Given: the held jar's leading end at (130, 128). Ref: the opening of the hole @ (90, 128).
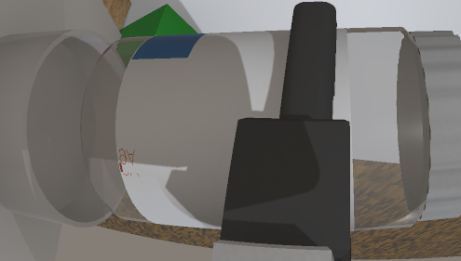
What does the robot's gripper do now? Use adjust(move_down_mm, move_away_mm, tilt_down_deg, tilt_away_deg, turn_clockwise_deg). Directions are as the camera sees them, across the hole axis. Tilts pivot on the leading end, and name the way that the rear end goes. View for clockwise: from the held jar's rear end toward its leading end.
adjust(0.7, -1.3, 0, 0, 0)
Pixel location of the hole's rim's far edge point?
(134, 130)
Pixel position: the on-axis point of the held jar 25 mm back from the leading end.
(201, 130)
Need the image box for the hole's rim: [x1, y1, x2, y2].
[27, 34, 134, 222]
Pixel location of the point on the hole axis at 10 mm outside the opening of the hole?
(114, 130)
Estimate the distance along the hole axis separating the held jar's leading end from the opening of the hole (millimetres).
15.5
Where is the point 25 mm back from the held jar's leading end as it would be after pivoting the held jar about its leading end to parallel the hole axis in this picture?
(201, 130)
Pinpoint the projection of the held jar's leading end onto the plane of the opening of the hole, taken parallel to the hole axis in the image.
(92, 126)
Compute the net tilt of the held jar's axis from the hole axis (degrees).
0
